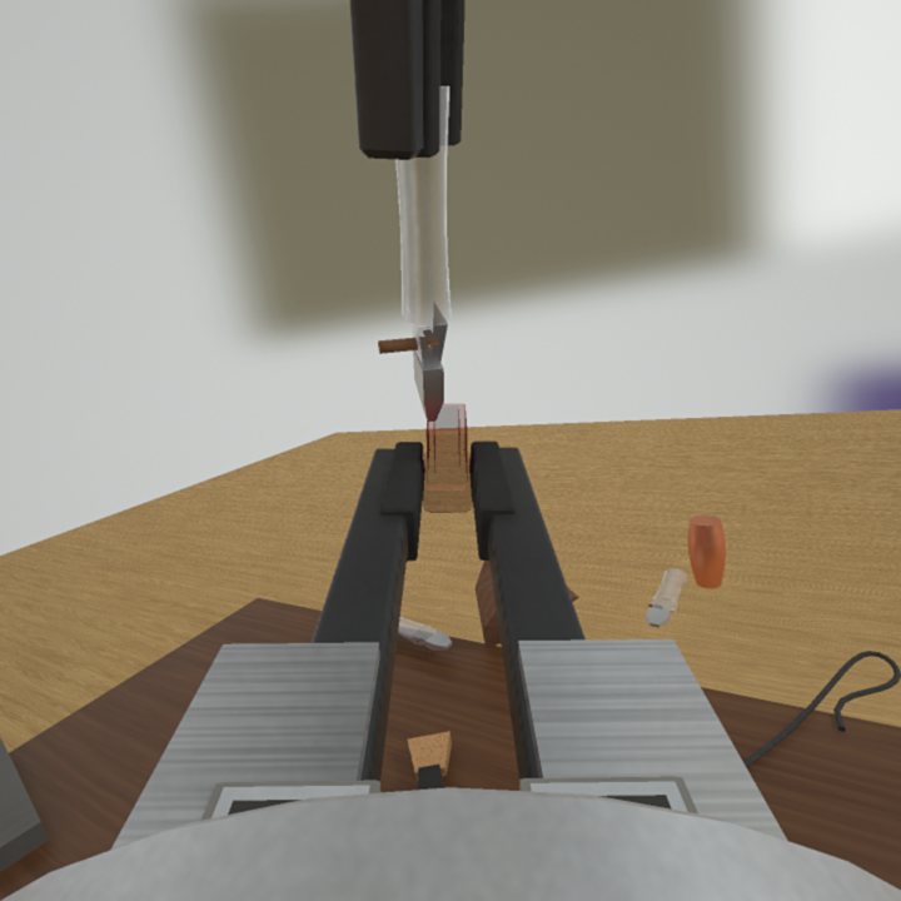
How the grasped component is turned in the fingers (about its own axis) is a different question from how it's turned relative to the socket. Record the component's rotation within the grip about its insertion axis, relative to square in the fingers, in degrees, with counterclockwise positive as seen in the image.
+23.9°
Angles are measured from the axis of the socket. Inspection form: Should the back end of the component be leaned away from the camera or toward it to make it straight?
The back end should be leaned 5.3° away from the camera.
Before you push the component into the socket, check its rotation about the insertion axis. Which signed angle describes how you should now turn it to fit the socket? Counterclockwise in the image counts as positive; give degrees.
-12.3°
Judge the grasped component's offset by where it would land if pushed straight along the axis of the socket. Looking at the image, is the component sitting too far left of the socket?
Yes
